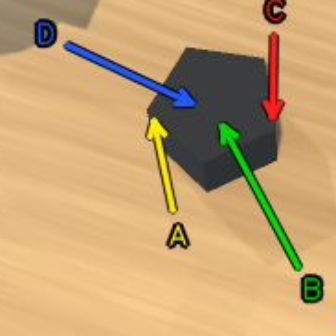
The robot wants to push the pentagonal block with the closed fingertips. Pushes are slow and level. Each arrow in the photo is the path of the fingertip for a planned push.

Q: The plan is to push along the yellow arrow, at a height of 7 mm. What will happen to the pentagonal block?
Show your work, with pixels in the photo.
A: The push goes from (172, 210) to (154, 121).
In the photo, it goes mostly up.
The center of mass is at (217, 117). Projected to the push's height, it's at (218, 122).
The push's line passes left of the center of mass.
Pushing up, left of the center of mass, turns it clockwise.
Answer: It slides, and turns clockwise by about 35° (seen from above).
